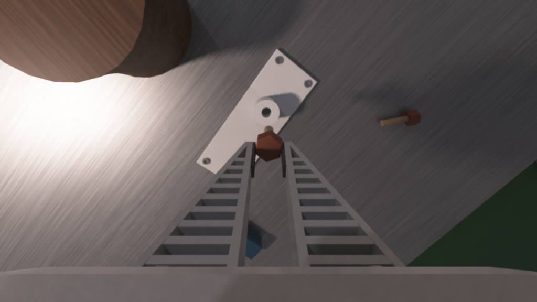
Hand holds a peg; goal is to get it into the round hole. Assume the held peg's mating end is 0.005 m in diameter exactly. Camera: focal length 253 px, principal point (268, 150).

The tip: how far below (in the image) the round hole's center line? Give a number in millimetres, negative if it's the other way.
1.7
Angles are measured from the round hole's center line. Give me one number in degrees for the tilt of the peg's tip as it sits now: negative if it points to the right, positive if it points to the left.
-4°
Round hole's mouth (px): (266, 112)
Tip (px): (268, 130)
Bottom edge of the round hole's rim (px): (266, 117)
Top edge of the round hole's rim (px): (266, 107)
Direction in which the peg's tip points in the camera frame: [0.00, -0.36, 0.93]
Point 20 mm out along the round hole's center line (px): (269, 118)
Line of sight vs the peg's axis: 17°
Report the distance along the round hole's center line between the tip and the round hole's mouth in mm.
Hard to tell when looking along the axis: roughly 37 to 55 mm. A look from the side would settle it.
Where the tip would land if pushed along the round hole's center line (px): (264, 115)
